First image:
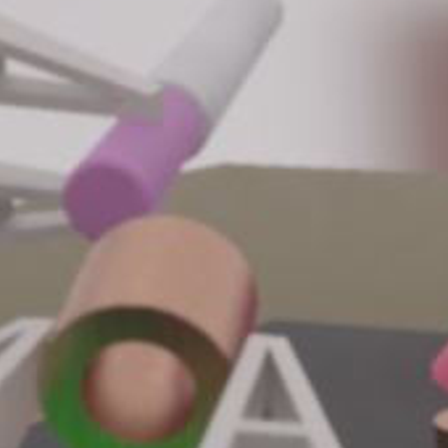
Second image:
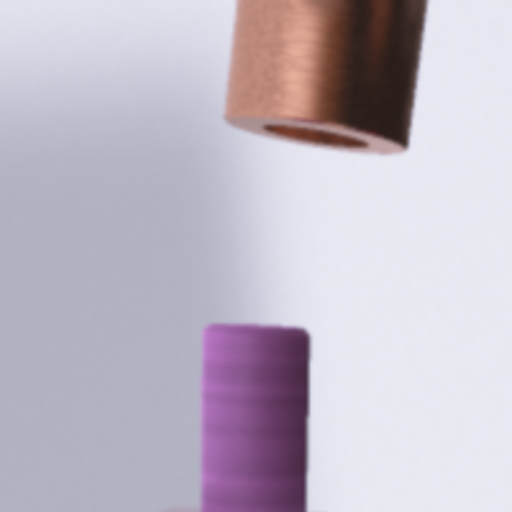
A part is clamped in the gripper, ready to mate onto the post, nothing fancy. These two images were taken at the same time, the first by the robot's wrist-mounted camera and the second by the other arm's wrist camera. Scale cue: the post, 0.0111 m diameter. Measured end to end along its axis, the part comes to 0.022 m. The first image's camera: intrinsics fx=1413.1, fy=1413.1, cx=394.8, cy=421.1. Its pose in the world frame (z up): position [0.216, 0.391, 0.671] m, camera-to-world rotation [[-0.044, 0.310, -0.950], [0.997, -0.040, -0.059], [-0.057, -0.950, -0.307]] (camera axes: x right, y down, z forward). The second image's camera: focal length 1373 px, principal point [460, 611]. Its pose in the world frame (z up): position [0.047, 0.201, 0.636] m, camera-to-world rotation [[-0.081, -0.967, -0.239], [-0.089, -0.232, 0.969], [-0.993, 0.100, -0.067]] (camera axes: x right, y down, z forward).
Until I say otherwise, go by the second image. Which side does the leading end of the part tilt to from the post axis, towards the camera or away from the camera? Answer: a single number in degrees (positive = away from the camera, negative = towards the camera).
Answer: -1
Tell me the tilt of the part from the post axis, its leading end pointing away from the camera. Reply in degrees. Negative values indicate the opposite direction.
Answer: -1
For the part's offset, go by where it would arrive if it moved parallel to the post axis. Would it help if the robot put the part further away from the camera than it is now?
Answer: No
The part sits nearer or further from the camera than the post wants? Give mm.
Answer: Further, 10.7 mm.
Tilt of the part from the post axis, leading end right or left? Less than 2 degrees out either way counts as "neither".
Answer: Left
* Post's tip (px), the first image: [105, 202]
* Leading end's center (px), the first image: [169, 297]
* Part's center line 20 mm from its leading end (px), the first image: [141, 386]
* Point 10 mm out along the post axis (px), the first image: [86, 227]
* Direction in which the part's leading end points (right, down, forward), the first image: [0.00, -0.52, 0.86]
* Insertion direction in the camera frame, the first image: [0.04, -0.43, 0.90]
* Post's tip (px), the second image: [256, 325]
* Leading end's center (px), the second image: [316, 136]
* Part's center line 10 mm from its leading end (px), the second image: [328, 39]
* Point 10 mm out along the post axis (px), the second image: [258, 225]
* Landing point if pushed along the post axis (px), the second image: [312, 324]
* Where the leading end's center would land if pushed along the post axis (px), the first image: [197, 241]
